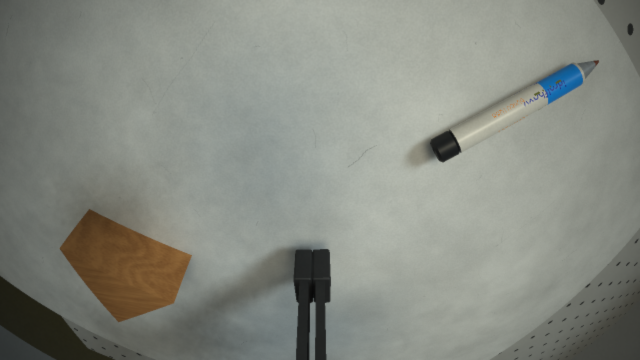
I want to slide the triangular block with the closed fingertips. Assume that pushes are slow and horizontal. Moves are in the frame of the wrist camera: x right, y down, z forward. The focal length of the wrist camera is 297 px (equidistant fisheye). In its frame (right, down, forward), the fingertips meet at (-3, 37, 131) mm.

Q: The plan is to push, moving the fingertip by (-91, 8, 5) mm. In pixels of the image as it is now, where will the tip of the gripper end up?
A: (144, 264)

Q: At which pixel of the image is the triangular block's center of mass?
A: (125, 272)

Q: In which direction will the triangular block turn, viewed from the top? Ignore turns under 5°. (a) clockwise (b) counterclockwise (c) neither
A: c
